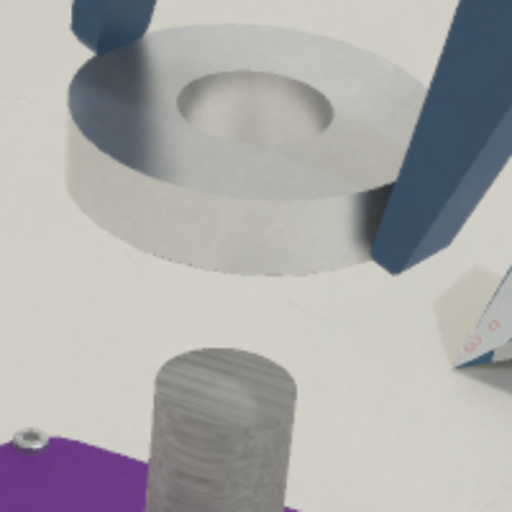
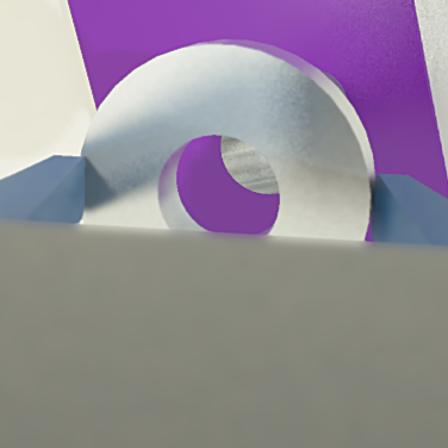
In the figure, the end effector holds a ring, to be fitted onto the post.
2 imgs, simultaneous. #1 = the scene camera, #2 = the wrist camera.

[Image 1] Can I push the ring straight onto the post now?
Yes. It's lined up and straight, so guide it straight on.
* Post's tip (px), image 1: [226, 386]
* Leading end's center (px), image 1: [247, 180]
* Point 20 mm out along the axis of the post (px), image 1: [239, 246]
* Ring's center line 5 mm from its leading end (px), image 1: [251, 143]
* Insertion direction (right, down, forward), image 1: [-0.06, 0.83, 0.55]
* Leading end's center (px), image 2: [232, 182]
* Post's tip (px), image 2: [266, 147]
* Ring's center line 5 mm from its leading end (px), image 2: [225, 189]
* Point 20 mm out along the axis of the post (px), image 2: [243, 170]
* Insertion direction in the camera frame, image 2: [0.27, -0.26, 0.93]
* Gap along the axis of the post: 29 mm
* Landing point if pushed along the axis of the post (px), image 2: [268, 147]
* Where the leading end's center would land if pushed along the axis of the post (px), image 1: [227, 386]
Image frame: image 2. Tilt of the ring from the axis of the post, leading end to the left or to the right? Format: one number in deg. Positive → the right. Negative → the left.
0
